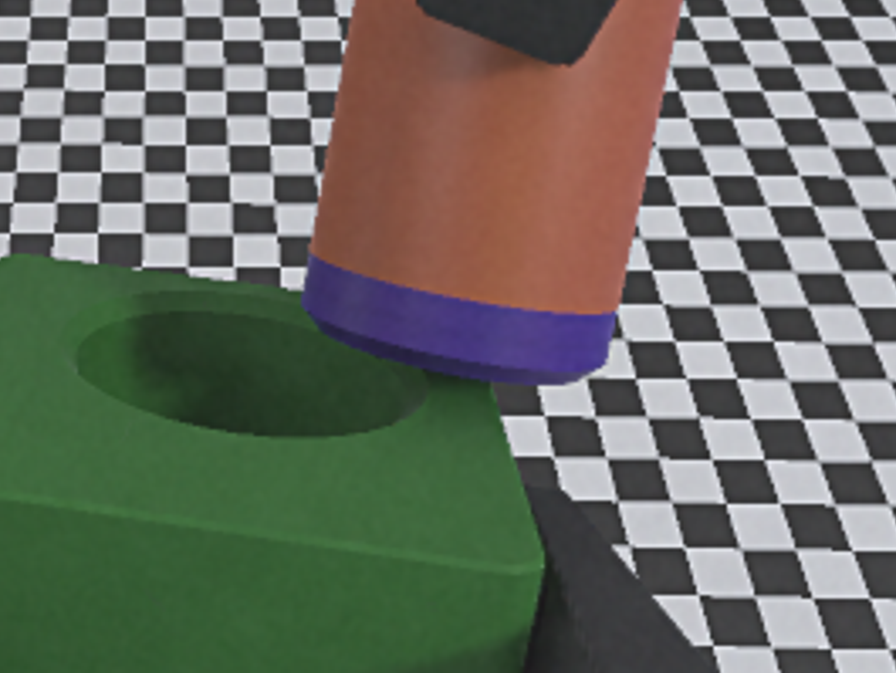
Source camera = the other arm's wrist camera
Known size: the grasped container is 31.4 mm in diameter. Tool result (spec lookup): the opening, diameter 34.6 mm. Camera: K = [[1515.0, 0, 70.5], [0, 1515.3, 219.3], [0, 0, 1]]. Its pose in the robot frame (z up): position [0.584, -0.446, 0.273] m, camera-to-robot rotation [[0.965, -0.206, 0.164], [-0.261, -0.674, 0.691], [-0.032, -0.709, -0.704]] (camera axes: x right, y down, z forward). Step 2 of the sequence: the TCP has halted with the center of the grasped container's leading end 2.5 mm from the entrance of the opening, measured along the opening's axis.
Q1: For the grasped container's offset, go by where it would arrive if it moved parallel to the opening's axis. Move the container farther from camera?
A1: No

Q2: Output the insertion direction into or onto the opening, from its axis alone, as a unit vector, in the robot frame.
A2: [-0.23, -0.41, -0.88]

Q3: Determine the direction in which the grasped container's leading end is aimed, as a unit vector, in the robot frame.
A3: [-0.32, -0.52, -0.79]

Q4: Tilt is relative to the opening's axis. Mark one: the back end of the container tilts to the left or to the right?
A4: right

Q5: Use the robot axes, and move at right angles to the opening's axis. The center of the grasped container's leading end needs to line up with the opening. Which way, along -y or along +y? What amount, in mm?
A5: +y, 5.5 mm

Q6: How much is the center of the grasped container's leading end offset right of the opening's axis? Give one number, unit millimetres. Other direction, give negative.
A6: 20.5

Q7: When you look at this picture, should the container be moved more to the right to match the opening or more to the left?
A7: left

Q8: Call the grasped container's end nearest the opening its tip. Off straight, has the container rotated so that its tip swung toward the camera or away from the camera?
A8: Toward the camera

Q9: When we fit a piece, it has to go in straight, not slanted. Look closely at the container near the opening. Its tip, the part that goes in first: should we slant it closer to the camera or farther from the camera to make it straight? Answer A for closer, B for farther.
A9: B
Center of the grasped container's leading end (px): (446, 347)
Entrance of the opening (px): (242, 356)
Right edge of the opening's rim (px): (410, 384)
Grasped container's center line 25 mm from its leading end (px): (492, 110)
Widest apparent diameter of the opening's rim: 336 px
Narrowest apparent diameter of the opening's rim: 125 px
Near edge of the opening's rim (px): (220, 422)
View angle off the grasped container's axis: 80 degrees
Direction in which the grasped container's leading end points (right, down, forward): [-0.15, 0.98, 0.14]
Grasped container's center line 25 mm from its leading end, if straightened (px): (487, 114)
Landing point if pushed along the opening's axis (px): (442, 369)
